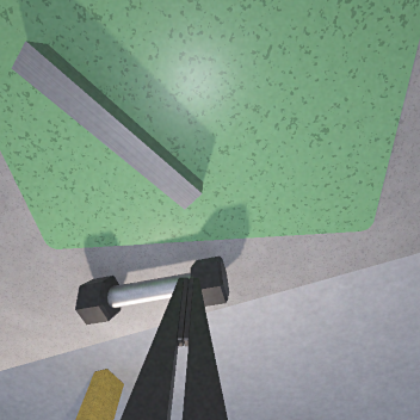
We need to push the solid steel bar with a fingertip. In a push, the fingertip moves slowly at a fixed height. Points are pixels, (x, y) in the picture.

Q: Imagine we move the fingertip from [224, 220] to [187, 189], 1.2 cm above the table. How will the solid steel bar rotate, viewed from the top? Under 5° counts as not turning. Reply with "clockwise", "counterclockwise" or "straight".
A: straight
